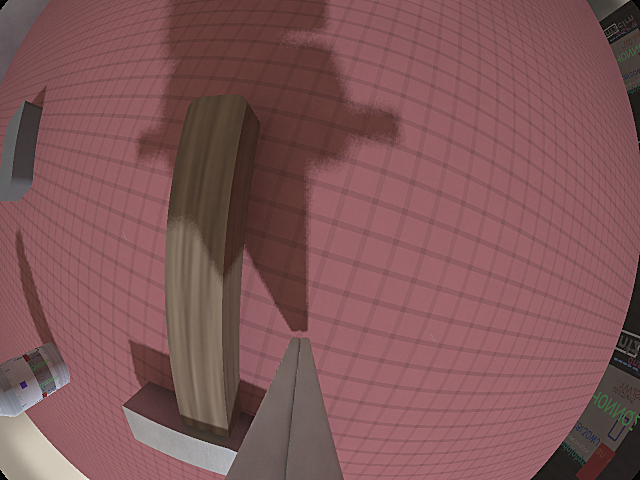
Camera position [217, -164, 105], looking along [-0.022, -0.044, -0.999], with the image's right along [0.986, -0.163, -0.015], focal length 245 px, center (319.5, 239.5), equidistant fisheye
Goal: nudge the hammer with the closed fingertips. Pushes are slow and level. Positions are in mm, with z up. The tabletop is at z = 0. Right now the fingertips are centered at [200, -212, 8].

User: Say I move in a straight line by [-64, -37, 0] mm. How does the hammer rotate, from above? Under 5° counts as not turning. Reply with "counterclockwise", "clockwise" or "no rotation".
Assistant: counterclockwise

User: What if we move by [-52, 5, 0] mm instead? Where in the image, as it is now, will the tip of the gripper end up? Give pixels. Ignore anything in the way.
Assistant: [194, 341]

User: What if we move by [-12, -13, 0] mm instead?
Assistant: [281, 370]

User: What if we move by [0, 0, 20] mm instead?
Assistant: [296, 368]
